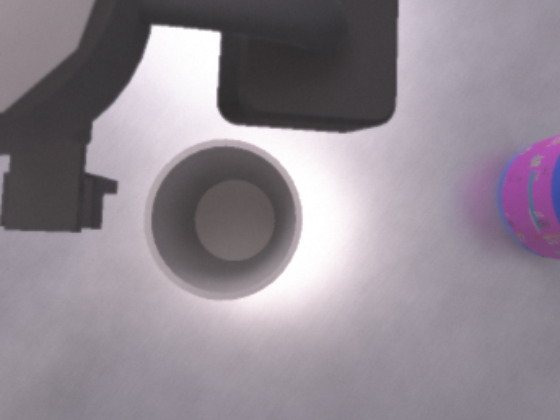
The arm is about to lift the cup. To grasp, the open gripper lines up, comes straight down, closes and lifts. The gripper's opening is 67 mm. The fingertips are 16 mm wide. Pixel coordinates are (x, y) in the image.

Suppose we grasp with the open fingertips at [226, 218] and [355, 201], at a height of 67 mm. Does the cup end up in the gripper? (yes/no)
yes
